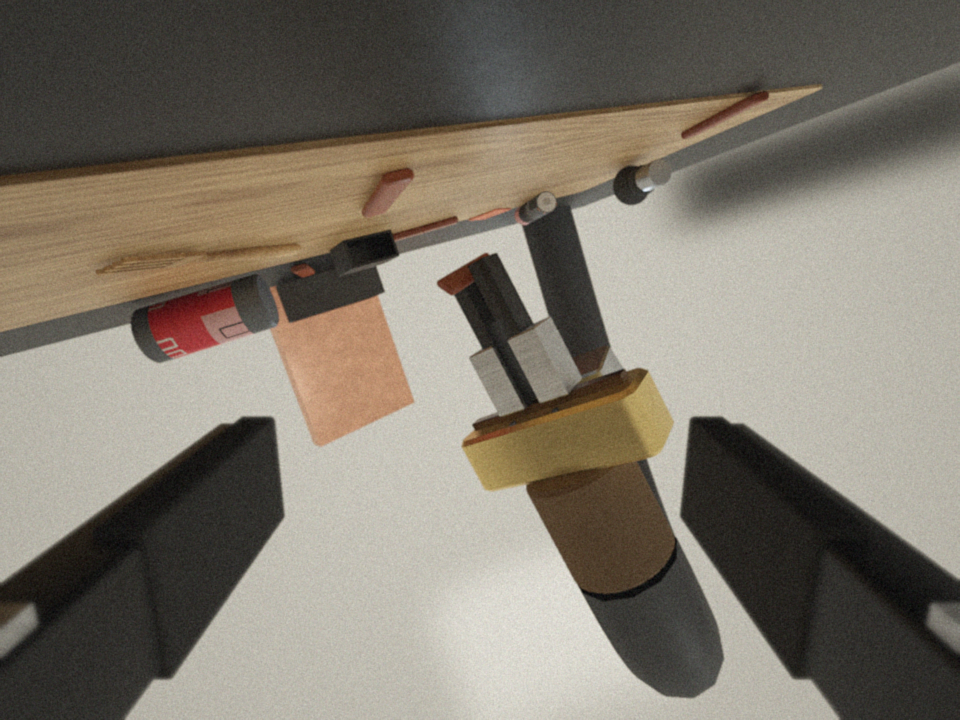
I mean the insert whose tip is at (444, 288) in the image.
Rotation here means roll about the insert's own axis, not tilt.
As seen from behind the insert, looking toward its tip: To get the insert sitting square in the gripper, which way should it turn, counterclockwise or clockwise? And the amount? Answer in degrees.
29 degrees counterclockwise
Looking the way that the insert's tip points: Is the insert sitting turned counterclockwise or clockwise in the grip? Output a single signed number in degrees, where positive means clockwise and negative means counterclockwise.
+29
